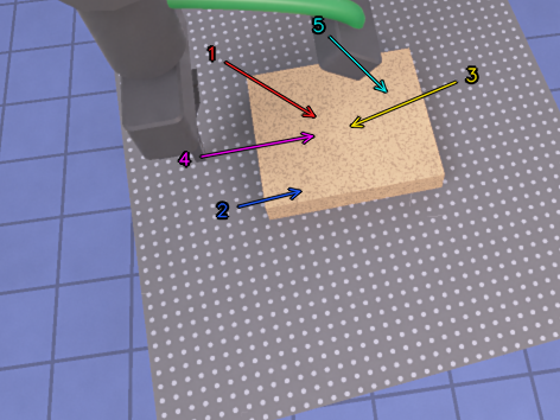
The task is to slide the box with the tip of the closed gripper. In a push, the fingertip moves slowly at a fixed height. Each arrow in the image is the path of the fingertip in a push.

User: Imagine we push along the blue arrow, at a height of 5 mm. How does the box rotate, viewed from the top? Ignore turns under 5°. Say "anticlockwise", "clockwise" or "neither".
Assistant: anticlockwise
